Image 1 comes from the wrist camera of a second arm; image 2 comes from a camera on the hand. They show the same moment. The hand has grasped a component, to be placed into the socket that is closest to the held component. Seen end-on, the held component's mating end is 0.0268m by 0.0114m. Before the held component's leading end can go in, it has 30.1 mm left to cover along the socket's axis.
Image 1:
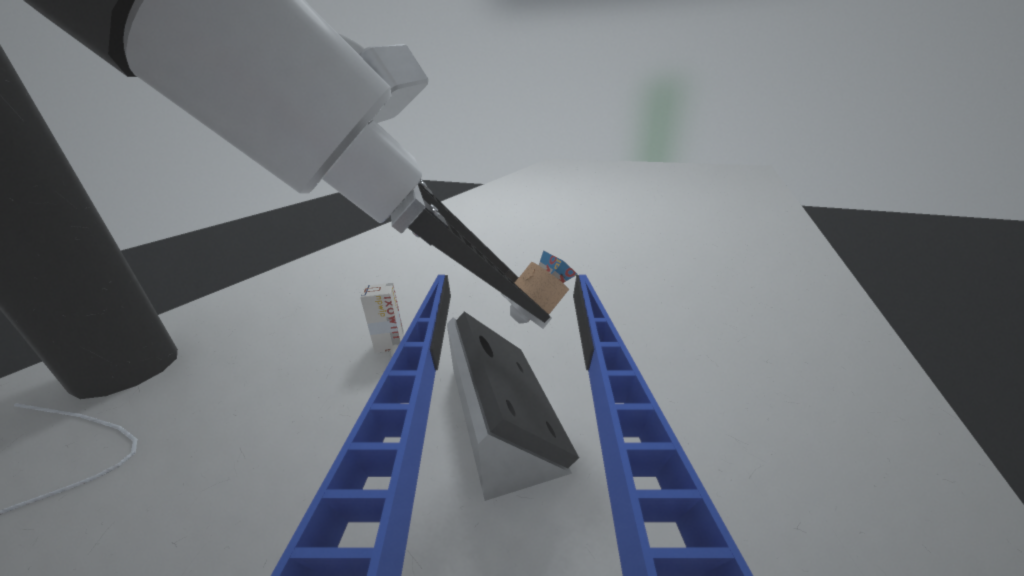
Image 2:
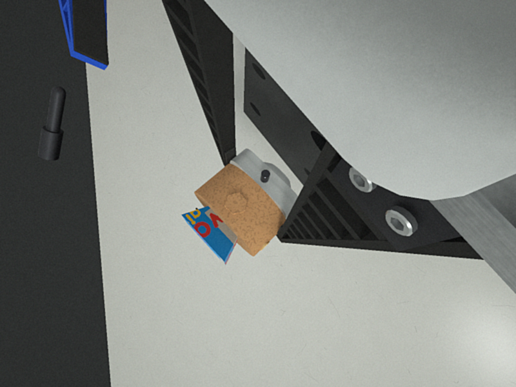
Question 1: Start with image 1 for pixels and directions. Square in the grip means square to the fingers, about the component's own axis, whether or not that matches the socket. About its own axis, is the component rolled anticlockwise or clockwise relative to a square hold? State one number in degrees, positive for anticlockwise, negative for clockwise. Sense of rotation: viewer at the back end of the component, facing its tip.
0

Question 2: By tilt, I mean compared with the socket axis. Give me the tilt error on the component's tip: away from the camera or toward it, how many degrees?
Toward the camera, 7°

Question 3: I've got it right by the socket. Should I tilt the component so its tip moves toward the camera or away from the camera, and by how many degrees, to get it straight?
Tip away from the camera, 7°

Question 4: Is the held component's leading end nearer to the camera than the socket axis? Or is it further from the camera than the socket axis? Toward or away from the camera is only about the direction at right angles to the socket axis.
Nearer

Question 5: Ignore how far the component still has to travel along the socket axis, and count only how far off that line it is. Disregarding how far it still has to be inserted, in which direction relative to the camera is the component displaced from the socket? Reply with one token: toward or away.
toward

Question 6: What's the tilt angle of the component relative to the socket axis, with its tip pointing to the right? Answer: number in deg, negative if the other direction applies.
+5

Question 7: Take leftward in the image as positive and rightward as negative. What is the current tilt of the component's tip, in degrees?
-5°
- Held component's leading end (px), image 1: (514, 319)
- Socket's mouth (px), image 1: (486, 346)
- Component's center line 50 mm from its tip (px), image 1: (557, 264)
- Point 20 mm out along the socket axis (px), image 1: (504, 326)
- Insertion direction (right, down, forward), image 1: [-0.67, 0.73, 0.14]
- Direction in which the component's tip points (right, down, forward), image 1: [-0.62, 0.78, 0.02]
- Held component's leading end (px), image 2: (280, 172)
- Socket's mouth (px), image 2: (326, 149)
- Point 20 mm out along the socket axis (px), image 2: (298, 167)
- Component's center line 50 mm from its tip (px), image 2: (208, 237)
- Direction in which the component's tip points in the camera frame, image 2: [0.71, -0.64, 0.28]
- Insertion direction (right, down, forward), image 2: [0.81, -0.54, 0.24]
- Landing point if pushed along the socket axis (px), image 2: (322, 144)
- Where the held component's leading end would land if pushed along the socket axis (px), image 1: (487, 348)
